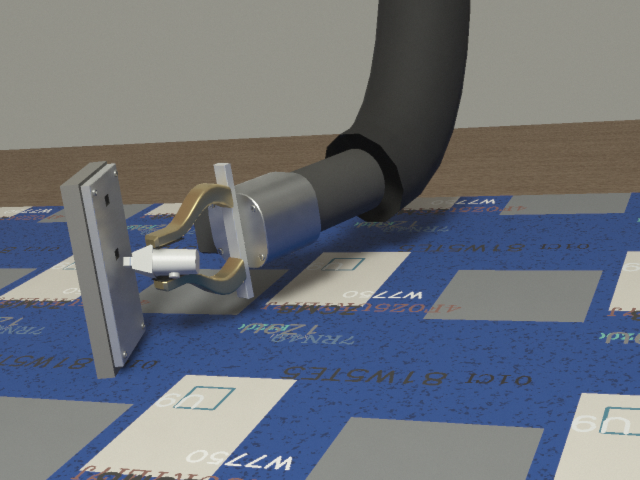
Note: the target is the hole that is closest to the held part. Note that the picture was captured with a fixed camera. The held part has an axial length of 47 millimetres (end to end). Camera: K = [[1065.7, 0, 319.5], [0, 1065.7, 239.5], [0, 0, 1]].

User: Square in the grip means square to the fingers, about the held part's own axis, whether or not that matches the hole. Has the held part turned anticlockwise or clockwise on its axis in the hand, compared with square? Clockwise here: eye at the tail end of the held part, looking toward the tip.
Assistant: clockwise

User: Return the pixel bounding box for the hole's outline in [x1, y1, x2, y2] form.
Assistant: [114, 247, 119, 260]

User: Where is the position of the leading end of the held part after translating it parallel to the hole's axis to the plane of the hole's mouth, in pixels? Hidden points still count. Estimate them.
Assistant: (121, 263)

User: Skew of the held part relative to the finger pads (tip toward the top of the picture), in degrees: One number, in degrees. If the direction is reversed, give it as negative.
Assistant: 7

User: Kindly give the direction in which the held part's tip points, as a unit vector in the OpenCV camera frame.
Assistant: [-1.00, 0.01, 0.04]

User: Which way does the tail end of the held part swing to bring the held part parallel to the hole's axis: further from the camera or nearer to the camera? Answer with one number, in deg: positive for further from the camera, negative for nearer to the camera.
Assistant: -4

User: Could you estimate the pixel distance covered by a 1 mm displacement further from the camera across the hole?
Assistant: 0.5

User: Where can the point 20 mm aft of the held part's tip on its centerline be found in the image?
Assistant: (155, 262)

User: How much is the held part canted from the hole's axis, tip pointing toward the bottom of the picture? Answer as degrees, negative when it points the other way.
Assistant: -5

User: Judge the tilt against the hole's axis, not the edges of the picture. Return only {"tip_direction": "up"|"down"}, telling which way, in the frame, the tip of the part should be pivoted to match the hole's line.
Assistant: {"tip_direction": "down"}

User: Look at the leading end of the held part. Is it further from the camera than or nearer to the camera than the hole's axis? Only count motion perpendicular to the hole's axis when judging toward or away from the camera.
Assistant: further

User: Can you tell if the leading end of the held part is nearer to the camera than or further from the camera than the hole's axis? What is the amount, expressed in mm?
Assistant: 6.7 mm further

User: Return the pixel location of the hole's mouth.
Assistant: (117, 253)

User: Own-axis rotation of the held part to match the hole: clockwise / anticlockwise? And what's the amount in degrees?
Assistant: Unclear from this view: probably between 15° anticlockwise and 53° anticlockwise. I'd look again from closer, or from another side.

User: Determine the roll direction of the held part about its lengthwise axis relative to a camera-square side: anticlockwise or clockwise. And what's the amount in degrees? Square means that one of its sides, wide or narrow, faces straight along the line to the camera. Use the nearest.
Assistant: Unclear from this view: probably between 18° clockwise and 20° anticlockwise. I'd look again from closer, or from another side.

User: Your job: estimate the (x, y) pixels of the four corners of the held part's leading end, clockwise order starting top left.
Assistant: (123, 257), (126, 259), (125, 268), (123, 265)

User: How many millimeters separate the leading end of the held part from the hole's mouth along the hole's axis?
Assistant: 2.4 mm

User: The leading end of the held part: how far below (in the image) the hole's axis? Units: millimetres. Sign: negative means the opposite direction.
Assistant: 6.0
